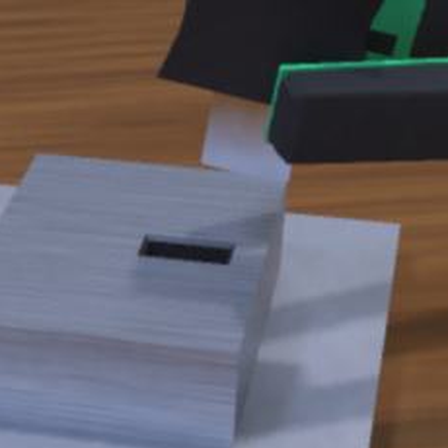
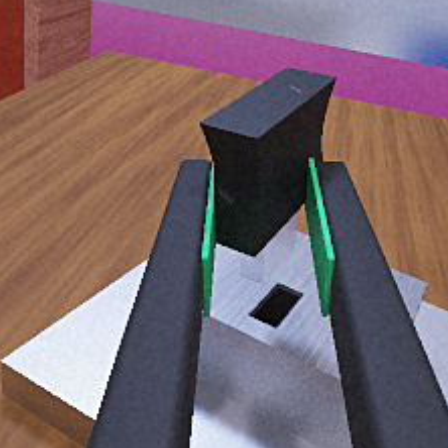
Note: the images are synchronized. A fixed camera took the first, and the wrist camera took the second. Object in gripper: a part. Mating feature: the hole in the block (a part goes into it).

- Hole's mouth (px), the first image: (186,249)
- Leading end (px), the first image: (246,165)
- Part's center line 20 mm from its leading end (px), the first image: (268,63)
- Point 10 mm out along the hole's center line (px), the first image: (187,202)
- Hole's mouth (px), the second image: (277,304)
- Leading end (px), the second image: (268,262)
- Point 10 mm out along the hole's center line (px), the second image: (283,273)
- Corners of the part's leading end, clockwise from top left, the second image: (272,241), (293,249), (263,284), (241,275)
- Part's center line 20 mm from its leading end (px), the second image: (271,191)
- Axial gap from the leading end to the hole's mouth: 19.1 mm
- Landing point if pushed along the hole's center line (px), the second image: (255,324)
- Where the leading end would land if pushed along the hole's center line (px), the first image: (241,257)
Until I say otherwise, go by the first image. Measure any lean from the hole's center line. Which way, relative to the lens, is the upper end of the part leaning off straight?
Toward the lens
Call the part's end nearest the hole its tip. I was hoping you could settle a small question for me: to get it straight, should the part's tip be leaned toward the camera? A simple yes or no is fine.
Yes
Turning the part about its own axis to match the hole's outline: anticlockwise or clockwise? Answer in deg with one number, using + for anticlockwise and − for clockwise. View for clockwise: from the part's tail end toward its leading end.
1
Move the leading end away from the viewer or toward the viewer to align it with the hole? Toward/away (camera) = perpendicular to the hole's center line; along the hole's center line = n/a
Away
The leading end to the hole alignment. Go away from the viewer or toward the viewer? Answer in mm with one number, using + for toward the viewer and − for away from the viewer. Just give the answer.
-2.5
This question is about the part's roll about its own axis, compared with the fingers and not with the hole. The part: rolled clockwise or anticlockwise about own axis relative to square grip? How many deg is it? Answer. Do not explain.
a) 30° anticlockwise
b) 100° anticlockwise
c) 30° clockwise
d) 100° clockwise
c
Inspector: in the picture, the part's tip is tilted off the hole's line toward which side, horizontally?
Left
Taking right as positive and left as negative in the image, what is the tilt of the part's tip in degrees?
-8°
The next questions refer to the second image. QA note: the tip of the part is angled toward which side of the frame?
Right
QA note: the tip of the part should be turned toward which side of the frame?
Left
